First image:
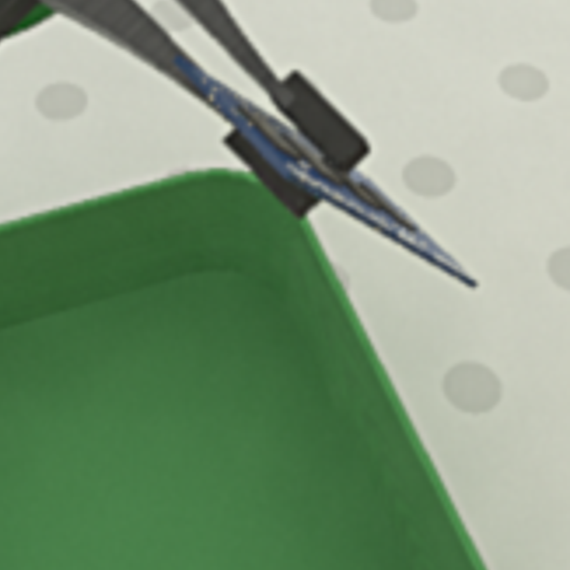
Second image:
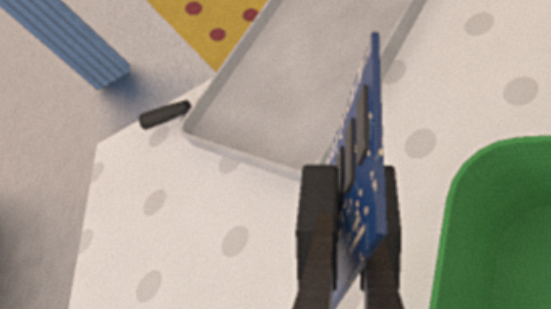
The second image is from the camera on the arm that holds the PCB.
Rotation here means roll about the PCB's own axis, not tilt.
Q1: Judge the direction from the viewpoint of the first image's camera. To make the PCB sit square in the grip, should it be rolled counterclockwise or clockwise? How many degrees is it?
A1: clockwise, 9.8°
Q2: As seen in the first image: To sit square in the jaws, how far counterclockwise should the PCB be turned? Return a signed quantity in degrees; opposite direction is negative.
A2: -9.8
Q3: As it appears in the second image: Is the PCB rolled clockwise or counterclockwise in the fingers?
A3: clockwise
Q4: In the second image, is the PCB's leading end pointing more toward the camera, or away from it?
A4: away
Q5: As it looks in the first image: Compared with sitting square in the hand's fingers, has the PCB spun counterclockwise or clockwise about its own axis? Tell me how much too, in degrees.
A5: counterclockwise, 9.8°
